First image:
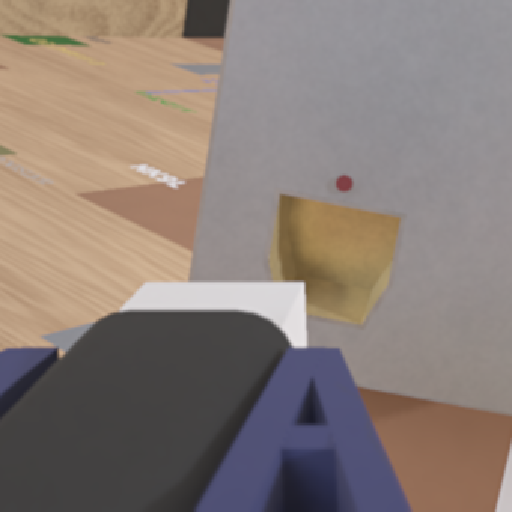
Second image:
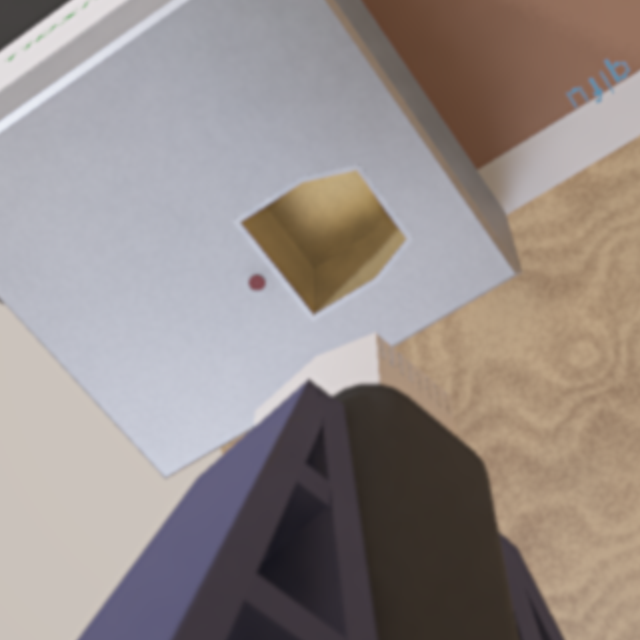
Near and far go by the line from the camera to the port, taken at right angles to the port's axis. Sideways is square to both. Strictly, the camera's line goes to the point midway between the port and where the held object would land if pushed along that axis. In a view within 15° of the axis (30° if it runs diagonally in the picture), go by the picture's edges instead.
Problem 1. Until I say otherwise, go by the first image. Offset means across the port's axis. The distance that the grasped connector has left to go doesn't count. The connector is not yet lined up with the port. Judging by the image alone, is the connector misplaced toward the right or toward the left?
Toward the left

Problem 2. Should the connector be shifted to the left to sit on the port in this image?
No

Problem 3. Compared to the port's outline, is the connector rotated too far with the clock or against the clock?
against
